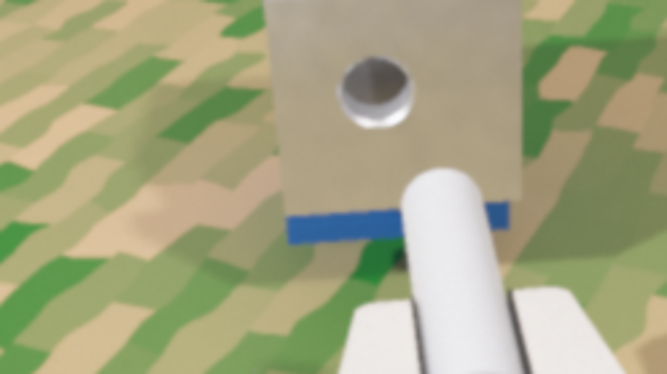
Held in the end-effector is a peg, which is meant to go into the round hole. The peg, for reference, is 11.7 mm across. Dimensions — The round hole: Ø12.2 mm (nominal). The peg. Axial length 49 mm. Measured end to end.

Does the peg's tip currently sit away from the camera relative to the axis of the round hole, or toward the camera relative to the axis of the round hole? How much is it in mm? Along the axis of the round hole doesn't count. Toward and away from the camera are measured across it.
0.5 mm toward

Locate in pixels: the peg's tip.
(441, 204)

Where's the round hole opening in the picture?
(376, 92)

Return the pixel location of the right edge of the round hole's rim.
(410, 86)

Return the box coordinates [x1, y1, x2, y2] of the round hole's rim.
[342, 60, 410, 122]

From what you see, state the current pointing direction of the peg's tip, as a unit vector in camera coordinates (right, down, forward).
[-0.07, -0.49, 0.87]

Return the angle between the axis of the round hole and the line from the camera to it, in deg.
25

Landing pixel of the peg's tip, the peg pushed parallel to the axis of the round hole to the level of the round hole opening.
(419, 82)
